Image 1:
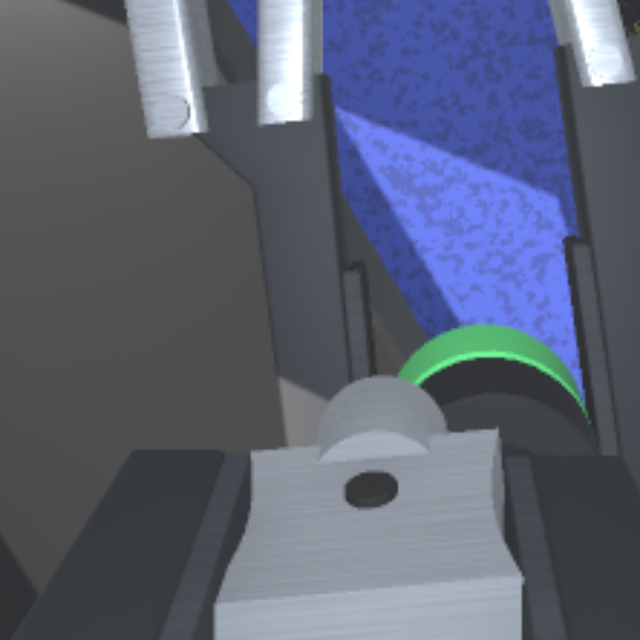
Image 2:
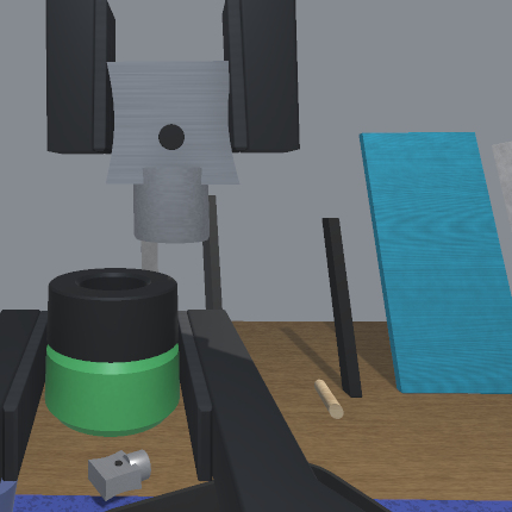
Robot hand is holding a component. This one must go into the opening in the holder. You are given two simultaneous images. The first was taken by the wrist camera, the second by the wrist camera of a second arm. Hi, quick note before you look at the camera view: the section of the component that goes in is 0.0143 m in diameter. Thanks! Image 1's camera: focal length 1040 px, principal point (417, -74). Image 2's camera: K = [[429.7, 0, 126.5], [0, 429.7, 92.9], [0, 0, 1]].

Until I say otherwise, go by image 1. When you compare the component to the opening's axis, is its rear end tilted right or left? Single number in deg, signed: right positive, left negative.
0.0
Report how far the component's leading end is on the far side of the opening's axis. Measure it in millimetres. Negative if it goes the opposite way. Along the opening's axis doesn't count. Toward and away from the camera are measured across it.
-14.8
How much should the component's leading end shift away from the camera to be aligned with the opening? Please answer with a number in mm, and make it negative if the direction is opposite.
+14.8
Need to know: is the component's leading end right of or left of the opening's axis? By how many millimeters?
12.5 mm left
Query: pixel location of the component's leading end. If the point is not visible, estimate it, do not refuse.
(382, 439)
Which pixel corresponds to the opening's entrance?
(496, 513)
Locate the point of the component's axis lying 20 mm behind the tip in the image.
(375, 549)
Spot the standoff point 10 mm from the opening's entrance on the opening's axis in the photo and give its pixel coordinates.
(504, 564)
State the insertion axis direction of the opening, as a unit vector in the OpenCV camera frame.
[0.00, 0.00, 1.00]
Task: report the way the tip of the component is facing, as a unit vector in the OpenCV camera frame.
[0.00, 0.00, 1.00]
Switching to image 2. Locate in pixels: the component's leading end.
(171, 238)
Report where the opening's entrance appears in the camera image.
(113, 280)
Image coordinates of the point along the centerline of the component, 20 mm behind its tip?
(169, 132)
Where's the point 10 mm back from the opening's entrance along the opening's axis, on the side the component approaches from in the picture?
(113, 233)
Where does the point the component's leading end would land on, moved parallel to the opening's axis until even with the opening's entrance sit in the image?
(172, 300)
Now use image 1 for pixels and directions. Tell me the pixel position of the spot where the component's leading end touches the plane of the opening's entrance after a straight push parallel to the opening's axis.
(385, 393)
